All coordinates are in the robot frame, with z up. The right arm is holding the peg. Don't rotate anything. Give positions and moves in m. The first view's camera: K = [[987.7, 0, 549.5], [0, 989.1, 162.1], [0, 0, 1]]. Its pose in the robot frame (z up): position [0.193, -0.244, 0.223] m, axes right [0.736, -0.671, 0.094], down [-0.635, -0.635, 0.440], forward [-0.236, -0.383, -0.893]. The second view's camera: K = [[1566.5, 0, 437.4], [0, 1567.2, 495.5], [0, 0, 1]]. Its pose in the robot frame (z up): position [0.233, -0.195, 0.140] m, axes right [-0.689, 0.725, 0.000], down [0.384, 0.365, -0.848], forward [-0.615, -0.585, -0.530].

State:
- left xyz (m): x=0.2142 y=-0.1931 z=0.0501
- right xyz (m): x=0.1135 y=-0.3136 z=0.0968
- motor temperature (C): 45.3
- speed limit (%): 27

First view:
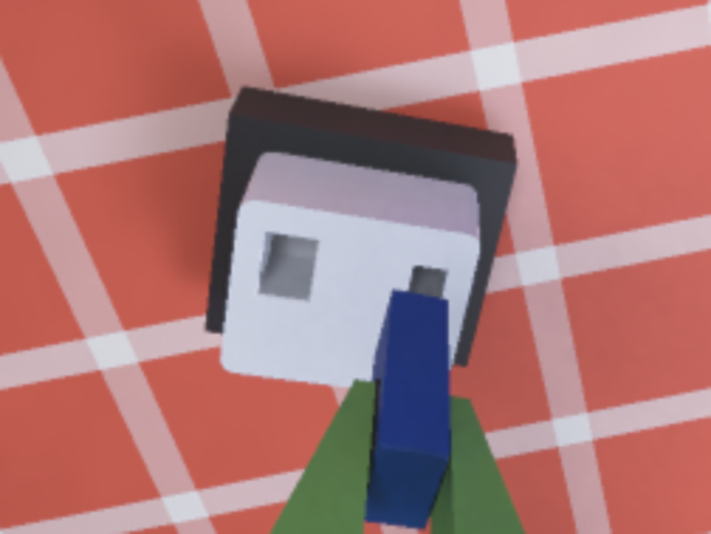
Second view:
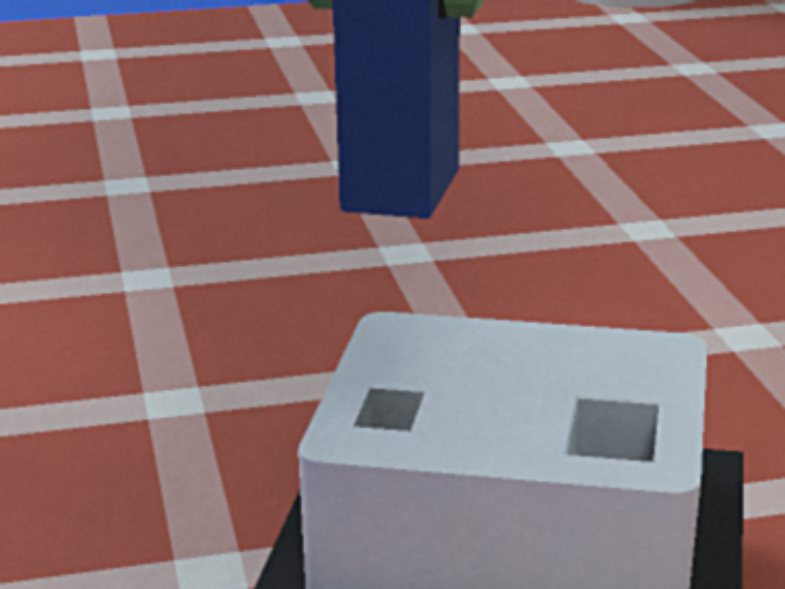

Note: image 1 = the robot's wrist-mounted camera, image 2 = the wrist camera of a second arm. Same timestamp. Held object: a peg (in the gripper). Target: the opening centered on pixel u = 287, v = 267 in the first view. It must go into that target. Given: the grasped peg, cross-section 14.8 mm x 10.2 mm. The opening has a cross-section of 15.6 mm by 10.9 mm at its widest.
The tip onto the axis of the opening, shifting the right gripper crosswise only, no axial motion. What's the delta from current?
x=-0.0265 y=0.0123 z=0.0000

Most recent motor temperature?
45.3 C

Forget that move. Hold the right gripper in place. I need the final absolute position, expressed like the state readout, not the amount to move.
x=0.1135 y=-0.3136 z=0.0968
